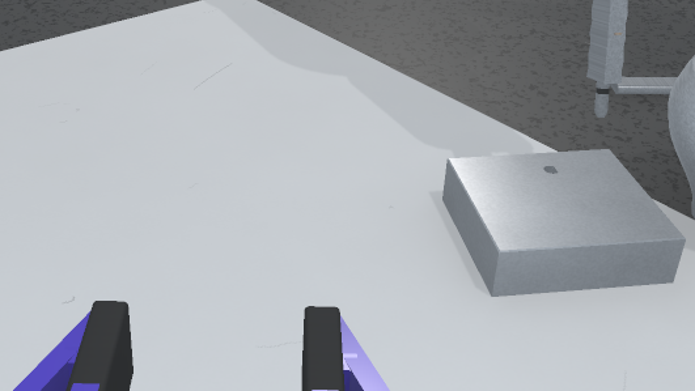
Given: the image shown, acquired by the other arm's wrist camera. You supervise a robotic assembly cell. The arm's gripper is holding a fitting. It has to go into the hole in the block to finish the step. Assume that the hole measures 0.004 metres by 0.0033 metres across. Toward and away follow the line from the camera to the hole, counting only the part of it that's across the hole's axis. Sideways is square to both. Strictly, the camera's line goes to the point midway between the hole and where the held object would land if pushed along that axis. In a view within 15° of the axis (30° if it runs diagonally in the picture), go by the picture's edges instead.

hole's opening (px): (551, 169)
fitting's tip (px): (600, 116)
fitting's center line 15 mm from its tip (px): (605, 60)
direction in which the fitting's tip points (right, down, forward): [0.03, 0.95, 0.31]
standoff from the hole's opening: 11.6 mm
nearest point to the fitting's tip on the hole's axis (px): (558, 131)
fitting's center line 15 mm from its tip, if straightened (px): (612, 65)
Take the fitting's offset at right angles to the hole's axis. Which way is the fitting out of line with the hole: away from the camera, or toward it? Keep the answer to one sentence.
It is out of line away from the camera.
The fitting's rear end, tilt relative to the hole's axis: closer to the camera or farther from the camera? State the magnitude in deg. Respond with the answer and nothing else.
13° farther
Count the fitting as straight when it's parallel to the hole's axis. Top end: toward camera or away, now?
away
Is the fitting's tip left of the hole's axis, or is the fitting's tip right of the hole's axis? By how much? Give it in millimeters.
9.6 mm right
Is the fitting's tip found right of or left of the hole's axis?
right
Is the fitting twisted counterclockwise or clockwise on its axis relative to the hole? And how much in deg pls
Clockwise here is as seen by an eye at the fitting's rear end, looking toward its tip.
Unclear from this view: somewhere between 25° clockwise and 19° counterclockwise. I'd look again from closer, or from another side.
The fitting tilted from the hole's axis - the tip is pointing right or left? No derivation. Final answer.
right
